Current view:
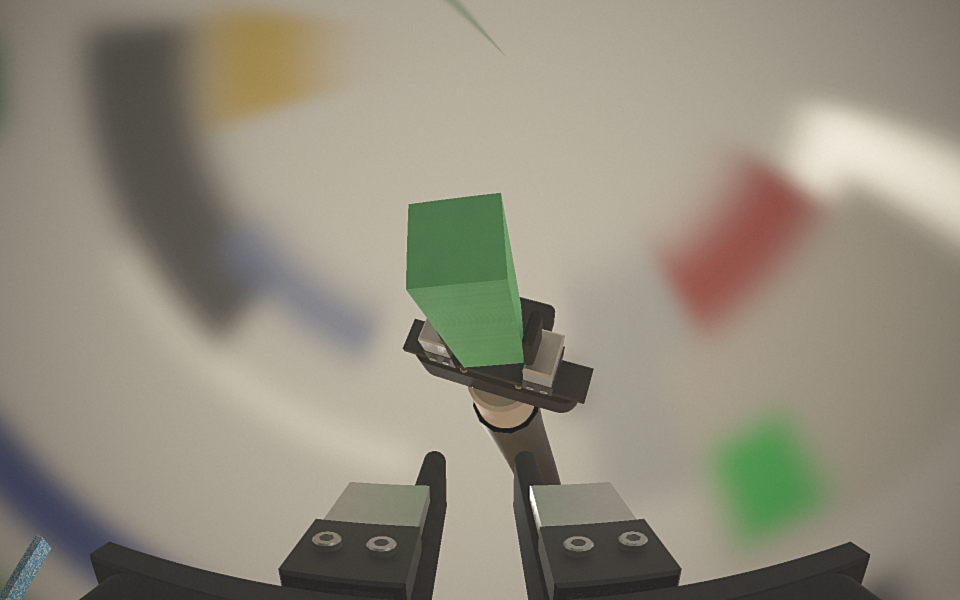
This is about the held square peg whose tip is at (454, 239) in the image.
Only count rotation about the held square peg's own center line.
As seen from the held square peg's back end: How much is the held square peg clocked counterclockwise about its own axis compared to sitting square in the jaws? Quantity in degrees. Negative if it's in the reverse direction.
-21.0
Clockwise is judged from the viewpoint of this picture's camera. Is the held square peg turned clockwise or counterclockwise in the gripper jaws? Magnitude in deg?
Counterclockwise, 21.0 deg
